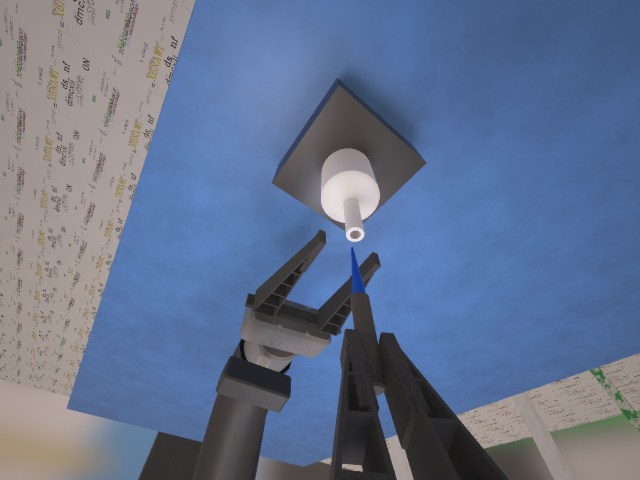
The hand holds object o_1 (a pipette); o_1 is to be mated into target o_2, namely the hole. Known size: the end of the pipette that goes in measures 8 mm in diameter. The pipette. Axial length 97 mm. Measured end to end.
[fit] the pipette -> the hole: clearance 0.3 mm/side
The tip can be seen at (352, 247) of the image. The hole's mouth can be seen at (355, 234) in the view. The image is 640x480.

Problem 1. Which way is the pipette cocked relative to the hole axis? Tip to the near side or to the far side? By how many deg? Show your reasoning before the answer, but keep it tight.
If it were straight, the pipette would be seen about 39° from end-on
It's seen about 37° from end-on
Its tail end leans 39 - 37 = 2° to the near side, so its tip points to the far side
=> far side, 2 degrees
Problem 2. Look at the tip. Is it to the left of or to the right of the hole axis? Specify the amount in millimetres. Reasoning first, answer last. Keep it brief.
Tip at (352, 247), hole at (355, 234)
Gap along the axis ≈ 22.0 mm
Pushed straight in, it lands at (349, 229)
Its miss has a component of 4.7 px left
Scale that way ≈ 1.31 px/mm
Offset = 4.7 / 1.31 = 3.6 mm
=> left, 3.6 mm
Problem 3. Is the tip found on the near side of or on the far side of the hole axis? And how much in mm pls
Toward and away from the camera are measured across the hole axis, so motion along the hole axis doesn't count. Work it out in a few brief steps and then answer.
Tip at (352, 247), hole at (355, 234)
Gap along the axis ≈ 22.0 mm
Pushed straight in, it lands at (349, 229)
Its miss has a component of 5.5 px to the near side
Scale that way ≈ 1.05 px/mm
Offset = 5.5 / 1.05 = 5.2 mm
=> near side, 5.2 mm
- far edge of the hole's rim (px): (355, 239)
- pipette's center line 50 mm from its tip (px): (360, 302)
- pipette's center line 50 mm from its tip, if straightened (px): (359, 304)
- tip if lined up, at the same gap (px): (358, 252)
